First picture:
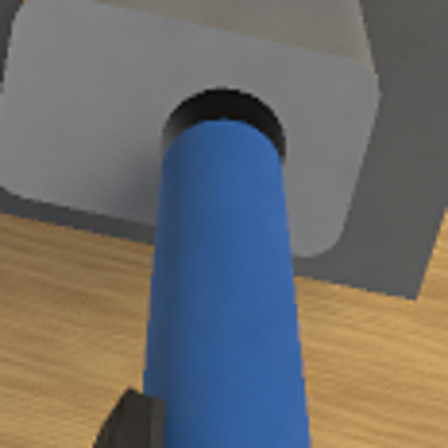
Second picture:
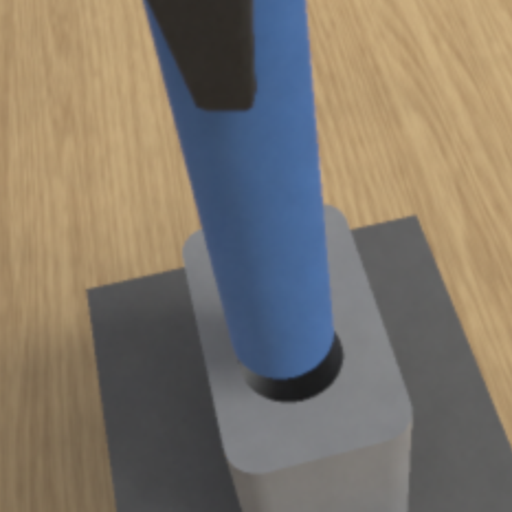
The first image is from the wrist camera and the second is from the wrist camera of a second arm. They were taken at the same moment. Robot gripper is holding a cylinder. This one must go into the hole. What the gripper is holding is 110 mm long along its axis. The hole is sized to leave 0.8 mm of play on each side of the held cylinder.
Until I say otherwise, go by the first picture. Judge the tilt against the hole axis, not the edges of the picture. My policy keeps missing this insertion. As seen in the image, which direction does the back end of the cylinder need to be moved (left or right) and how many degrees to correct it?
Left, 2 degrees
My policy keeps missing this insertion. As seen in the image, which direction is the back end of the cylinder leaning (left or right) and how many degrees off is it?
Right, 2 degrees
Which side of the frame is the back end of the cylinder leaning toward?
Right
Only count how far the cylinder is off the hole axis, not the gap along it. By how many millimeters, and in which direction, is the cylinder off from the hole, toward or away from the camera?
1 mm away from the camera
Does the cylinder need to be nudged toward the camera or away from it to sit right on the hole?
Toward it
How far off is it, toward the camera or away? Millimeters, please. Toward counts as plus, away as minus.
-1 mm
